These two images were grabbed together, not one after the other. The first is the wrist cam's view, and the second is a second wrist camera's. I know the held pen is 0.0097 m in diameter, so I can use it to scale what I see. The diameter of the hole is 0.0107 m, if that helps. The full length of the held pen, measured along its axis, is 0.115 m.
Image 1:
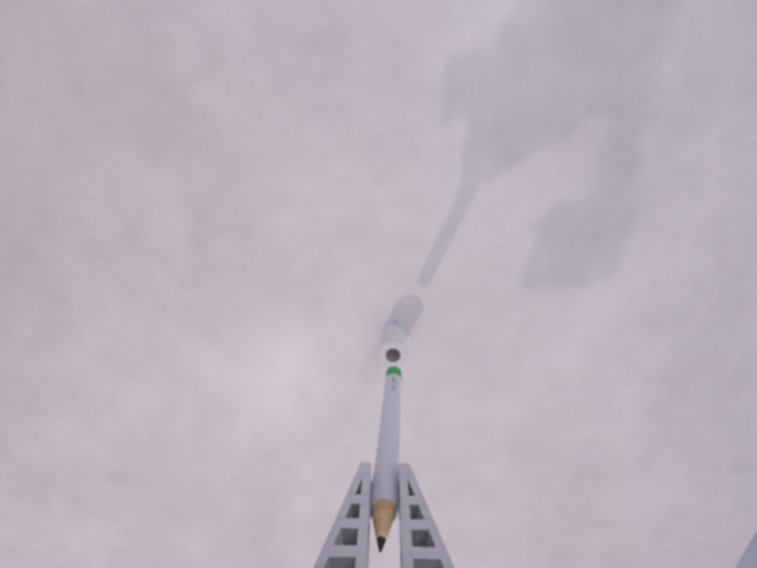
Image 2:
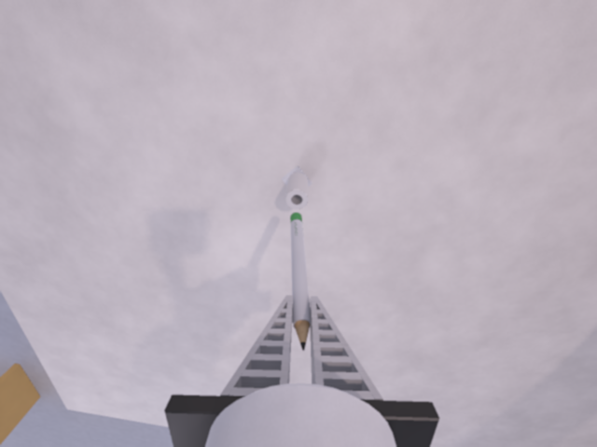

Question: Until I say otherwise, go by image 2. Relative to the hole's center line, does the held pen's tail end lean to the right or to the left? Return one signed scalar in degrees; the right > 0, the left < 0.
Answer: +3
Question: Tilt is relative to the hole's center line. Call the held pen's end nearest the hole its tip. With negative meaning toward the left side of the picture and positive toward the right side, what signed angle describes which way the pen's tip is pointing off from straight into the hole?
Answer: -3°
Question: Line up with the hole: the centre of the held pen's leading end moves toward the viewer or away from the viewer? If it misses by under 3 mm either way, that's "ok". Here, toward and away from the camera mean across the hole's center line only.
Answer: ok
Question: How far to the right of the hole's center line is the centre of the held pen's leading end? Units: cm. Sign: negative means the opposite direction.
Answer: 0.0
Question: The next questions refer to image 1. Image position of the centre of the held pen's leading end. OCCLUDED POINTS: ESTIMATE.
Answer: [393, 372]
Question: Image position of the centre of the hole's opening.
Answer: [393, 355]
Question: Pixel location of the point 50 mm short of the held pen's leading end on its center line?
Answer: [390, 419]
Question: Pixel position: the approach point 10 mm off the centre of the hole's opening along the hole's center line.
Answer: [393, 361]
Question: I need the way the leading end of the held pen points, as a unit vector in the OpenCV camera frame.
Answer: [0.08, -0.18, 0.98]
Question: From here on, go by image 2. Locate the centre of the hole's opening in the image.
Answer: [296, 199]
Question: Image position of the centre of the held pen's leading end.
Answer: [296, 216]
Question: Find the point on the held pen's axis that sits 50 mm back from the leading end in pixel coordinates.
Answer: [298, 257]
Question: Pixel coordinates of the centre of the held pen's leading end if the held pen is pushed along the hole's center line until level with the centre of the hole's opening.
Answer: [296, 199]
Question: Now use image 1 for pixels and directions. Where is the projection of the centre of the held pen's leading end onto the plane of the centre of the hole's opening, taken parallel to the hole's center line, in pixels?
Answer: [393, 355]
